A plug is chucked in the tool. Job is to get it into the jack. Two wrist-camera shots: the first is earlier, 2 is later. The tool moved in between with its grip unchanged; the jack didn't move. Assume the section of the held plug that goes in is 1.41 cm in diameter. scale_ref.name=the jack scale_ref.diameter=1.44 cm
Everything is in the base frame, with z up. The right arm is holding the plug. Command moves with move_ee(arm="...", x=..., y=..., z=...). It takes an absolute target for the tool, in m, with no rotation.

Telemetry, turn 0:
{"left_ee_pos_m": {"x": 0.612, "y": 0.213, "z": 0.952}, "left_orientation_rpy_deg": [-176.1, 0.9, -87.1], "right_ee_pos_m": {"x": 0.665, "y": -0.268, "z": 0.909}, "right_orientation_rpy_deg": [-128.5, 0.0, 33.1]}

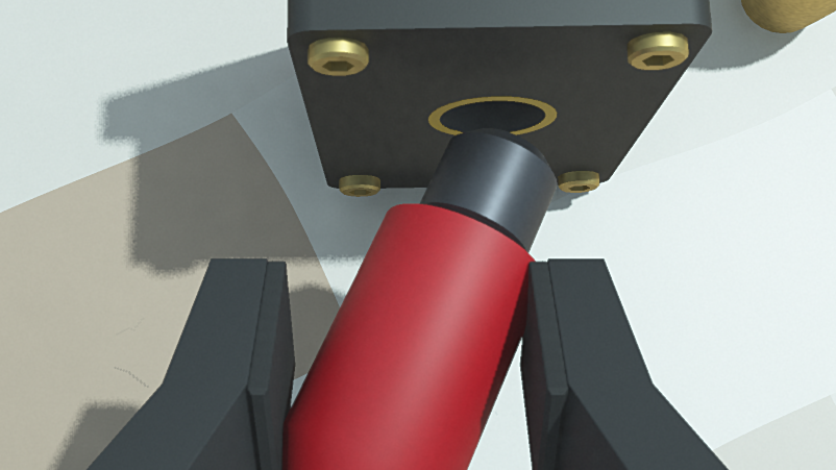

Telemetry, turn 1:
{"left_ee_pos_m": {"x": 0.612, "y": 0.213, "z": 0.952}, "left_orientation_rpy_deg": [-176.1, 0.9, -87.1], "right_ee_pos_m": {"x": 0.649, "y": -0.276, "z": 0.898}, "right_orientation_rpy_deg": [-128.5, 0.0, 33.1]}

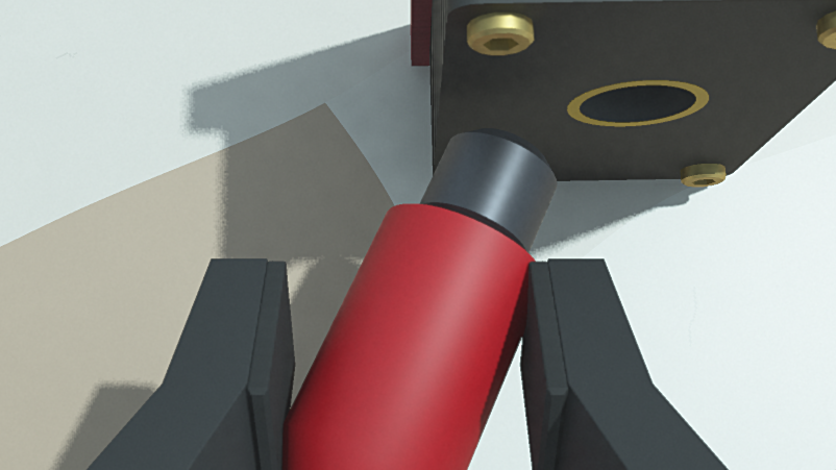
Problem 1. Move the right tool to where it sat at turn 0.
move_ee(arm="right", x=0.665, y=-0.268, z=0.909)
